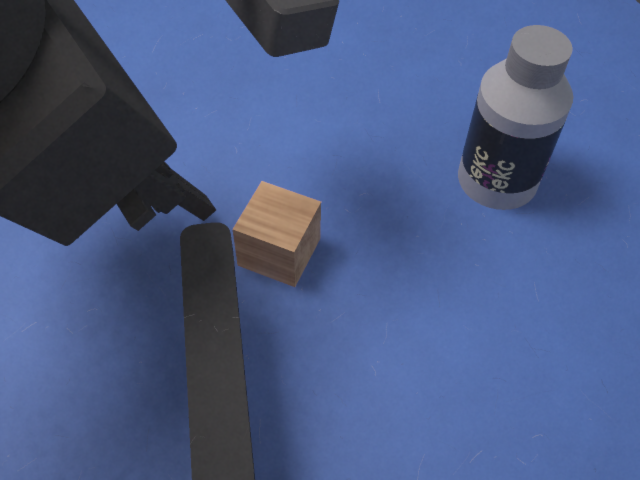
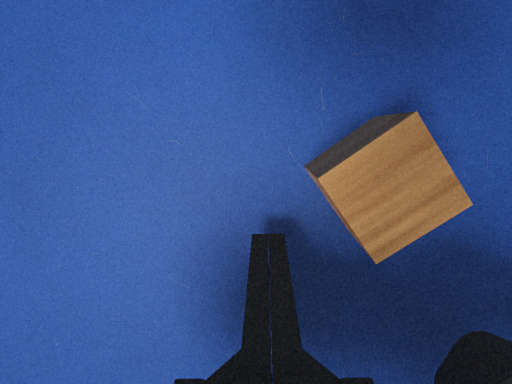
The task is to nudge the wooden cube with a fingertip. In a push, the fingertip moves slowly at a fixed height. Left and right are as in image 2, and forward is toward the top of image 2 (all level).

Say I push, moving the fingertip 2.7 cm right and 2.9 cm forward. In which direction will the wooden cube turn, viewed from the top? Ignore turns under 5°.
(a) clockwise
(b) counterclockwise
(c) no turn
a

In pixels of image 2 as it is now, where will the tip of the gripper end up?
(344, 166)
